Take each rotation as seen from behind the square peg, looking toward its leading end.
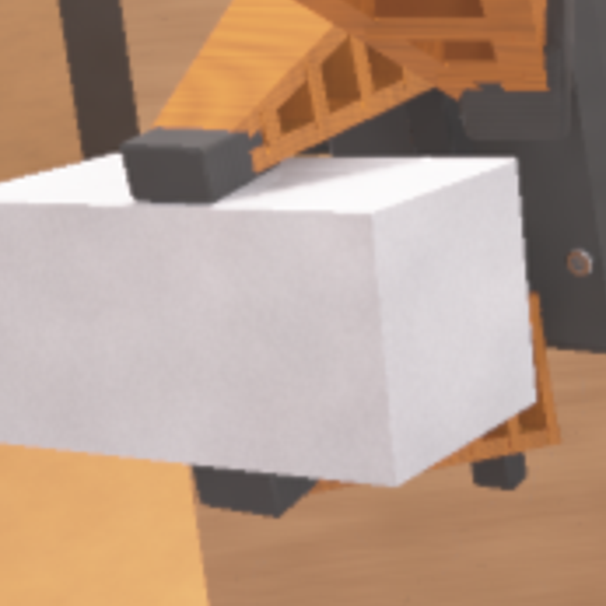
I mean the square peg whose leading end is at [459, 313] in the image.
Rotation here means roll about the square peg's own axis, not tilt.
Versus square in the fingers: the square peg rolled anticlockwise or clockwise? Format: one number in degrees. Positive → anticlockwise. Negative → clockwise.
+11

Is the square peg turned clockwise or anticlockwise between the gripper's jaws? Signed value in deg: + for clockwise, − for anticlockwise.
-11
